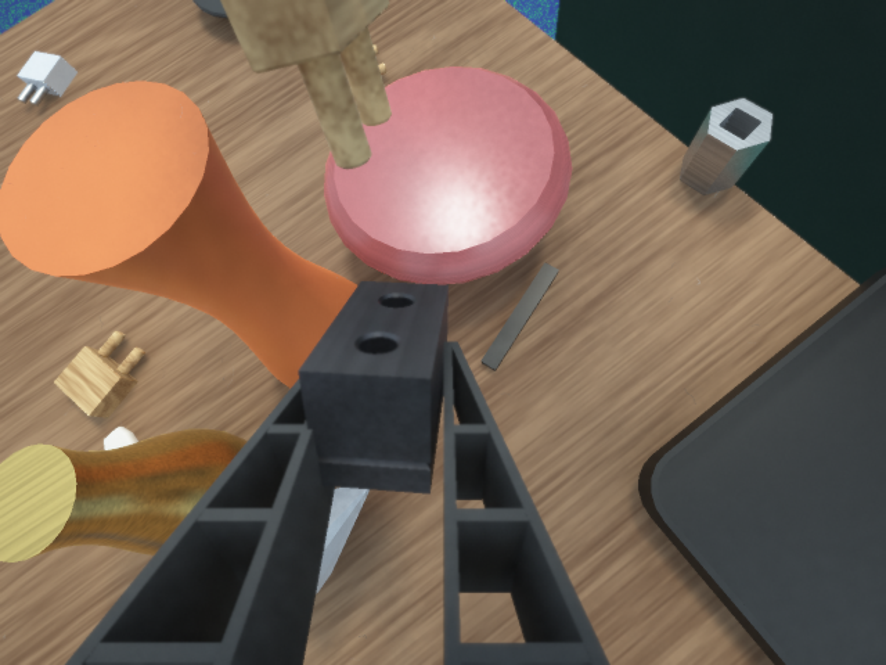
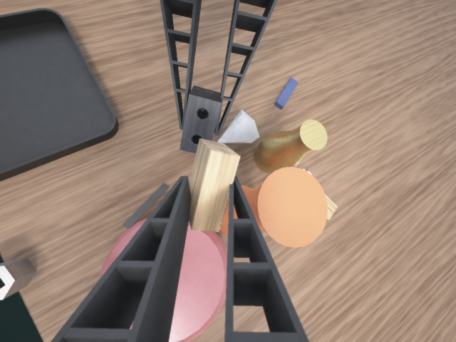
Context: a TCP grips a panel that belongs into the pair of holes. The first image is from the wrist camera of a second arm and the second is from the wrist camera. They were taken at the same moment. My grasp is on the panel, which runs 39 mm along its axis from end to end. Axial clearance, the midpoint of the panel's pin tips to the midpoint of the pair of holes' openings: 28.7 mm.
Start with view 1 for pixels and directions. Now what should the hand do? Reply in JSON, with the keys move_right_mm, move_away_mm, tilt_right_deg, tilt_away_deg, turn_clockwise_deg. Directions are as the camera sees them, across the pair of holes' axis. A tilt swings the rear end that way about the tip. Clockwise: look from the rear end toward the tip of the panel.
{"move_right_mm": 2.0, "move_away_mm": -8.9, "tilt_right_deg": 15, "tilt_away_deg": 14, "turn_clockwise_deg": -2}
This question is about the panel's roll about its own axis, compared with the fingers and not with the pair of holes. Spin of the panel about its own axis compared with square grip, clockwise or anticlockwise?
clockwise
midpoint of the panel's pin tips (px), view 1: (367, 140)
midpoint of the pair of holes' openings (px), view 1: (388, 319)
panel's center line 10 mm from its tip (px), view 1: (345, 73)
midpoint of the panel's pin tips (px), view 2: (198, 164)
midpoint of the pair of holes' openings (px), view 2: (199, 127)
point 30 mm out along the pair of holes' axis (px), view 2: (193, 150)
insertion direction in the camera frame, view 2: [-0.01, -0.54, 0.84]
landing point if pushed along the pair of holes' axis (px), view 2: (202, 141)
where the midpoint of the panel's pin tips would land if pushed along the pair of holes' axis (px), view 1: (376, 300)
